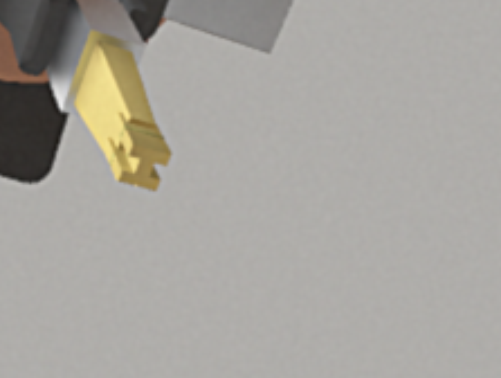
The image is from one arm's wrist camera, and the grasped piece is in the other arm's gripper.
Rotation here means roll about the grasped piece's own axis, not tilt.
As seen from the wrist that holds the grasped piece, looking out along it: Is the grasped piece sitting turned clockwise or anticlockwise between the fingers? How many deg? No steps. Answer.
0 deg
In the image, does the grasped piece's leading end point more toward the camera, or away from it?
Toward
